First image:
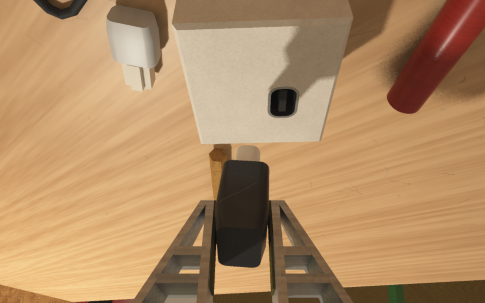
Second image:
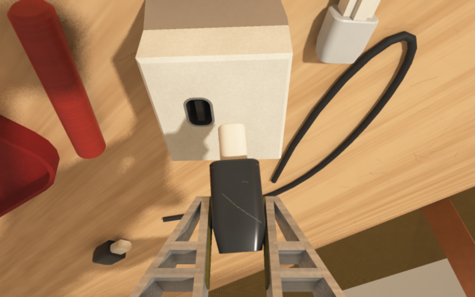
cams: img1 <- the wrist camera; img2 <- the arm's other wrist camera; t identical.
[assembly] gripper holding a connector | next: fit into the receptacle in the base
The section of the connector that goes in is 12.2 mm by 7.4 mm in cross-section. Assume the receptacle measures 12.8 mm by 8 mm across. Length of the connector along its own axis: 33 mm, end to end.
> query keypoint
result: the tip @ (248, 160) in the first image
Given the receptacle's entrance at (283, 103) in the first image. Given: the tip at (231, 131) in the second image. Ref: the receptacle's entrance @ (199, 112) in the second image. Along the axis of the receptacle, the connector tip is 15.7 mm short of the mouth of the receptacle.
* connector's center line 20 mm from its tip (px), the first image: (243, 206)
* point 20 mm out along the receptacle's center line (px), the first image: (287, 155)
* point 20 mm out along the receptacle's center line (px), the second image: (194, 161)
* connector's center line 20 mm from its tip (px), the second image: (236, 200)
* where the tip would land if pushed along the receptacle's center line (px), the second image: (232, 92)
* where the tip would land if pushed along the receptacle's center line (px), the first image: (247, 121)

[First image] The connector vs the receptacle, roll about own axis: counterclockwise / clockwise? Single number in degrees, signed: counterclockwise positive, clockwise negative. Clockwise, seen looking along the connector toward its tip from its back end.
-2

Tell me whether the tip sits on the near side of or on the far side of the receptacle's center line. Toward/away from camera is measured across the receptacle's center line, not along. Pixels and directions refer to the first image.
far side

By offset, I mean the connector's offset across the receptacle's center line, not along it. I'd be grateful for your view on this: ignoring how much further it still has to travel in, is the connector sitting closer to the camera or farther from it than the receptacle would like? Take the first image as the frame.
farther

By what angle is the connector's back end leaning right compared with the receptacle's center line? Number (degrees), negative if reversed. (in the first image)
-3

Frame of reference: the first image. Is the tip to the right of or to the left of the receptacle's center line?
left

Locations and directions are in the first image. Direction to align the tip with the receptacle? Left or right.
right

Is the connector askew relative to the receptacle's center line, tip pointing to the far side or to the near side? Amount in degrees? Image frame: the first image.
19° to the far side

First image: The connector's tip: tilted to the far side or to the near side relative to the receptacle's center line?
far side
